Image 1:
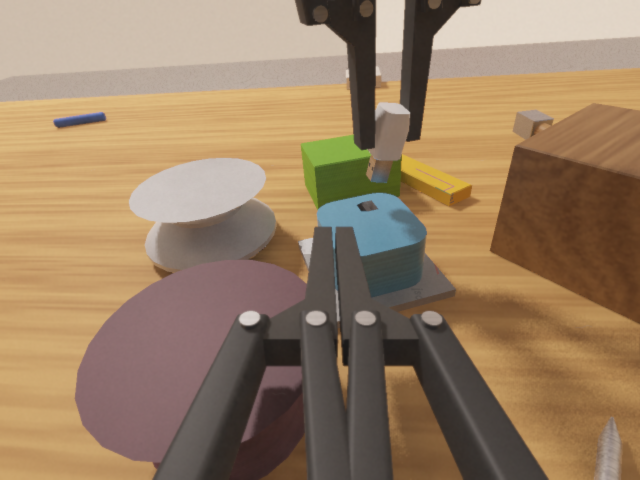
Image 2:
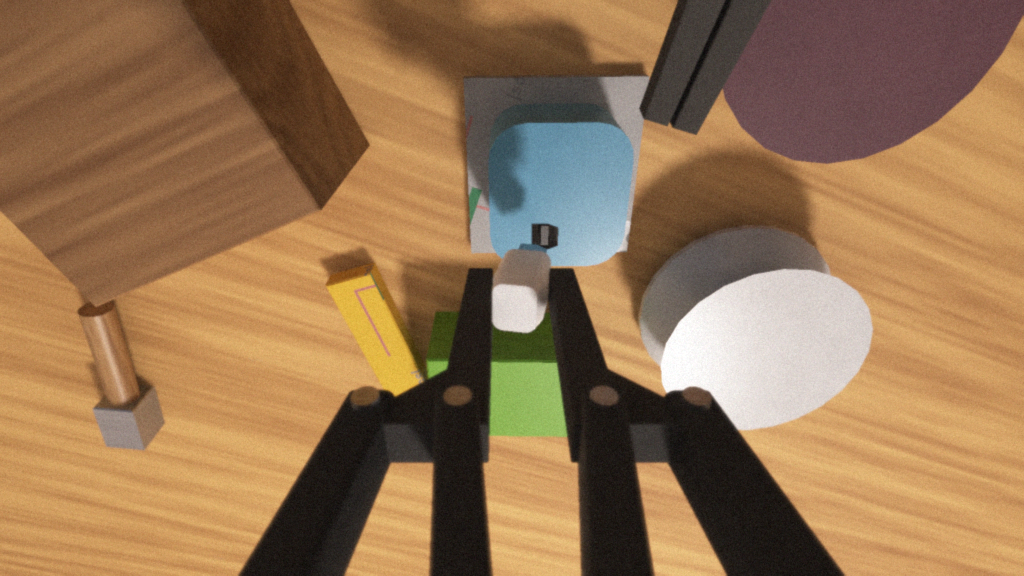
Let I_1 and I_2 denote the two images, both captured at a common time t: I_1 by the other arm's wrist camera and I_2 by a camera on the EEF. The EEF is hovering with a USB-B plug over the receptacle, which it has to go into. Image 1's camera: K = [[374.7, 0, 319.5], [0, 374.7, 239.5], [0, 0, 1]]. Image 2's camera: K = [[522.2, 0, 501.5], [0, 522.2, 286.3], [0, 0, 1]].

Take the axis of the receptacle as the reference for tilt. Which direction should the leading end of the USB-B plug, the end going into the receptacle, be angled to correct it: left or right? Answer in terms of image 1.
right
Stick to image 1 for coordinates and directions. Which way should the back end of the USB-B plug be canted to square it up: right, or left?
It should be canted left.
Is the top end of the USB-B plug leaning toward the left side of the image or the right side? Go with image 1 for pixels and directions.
Right side
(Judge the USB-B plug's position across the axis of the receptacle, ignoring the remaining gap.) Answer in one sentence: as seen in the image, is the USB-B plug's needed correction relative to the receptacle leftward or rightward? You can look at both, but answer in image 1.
Its needed correction is leftward.
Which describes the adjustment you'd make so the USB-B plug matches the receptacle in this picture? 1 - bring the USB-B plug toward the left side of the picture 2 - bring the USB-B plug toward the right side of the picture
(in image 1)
1
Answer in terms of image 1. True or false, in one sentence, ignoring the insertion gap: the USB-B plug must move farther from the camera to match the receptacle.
False, it must not move farther from the camera.
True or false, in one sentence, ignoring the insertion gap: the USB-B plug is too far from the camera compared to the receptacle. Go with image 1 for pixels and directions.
True, it is too far from the camera.
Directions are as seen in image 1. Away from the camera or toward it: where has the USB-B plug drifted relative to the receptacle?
Away from it
